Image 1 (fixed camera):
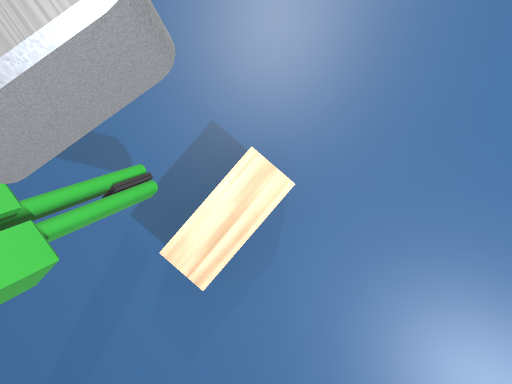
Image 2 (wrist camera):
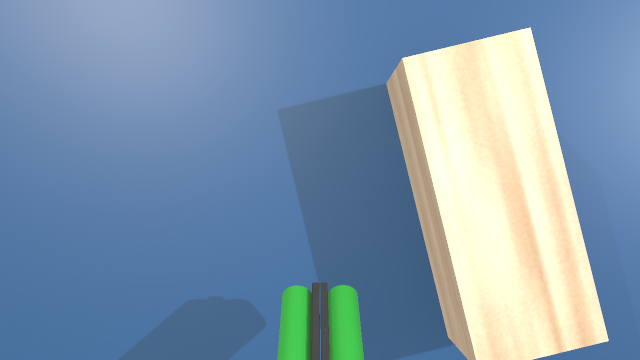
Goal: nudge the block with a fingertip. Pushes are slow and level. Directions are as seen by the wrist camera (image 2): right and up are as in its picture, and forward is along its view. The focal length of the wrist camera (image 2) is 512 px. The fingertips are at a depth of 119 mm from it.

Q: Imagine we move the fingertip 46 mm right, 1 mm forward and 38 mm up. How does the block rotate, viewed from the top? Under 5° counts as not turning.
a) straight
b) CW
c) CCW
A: b
